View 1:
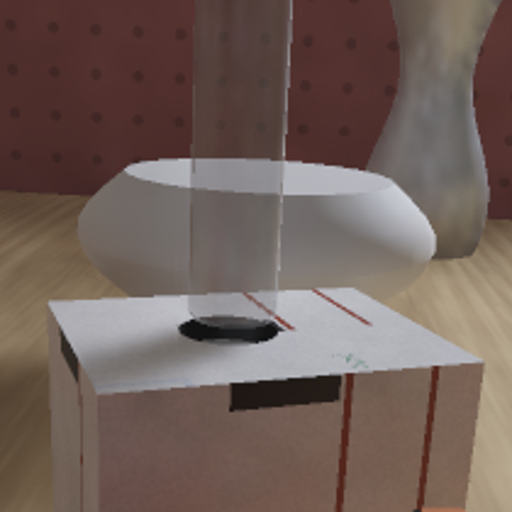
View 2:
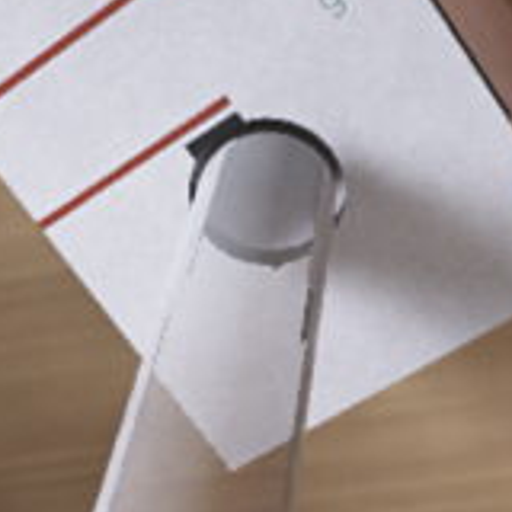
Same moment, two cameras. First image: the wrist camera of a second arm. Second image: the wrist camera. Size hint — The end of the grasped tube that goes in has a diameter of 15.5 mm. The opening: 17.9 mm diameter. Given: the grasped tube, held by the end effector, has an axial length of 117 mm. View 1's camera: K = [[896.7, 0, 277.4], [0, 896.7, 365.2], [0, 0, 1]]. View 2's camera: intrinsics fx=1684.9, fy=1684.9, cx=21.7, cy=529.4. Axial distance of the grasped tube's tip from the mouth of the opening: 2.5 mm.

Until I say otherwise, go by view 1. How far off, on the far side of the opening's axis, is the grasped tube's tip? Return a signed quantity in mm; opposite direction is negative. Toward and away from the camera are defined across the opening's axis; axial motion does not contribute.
-1
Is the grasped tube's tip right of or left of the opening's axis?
right
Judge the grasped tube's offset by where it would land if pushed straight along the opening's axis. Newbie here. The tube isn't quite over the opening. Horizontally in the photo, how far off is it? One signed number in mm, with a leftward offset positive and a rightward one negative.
-1 mm
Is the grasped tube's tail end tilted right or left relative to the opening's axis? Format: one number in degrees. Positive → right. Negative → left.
0
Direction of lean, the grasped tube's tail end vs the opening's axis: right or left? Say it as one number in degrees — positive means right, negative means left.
0
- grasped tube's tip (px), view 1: (232, 317)
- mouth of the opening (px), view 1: (228, 329)
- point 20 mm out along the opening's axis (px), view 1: (232, 217)
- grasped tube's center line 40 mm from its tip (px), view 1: (241, 80)
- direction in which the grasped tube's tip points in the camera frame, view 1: [-0.05, 0.94, 0.33]
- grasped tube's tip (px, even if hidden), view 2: (267, 195)
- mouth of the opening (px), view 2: (266, 193)
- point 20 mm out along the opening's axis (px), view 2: (250, 265)
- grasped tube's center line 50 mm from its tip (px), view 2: (219, 409)
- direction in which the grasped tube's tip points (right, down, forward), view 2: [0.20, -0.54, 0.82]
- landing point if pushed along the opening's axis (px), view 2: (269, 187)
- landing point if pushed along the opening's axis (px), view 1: (231, 330)
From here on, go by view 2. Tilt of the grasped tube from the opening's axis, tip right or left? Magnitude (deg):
0°
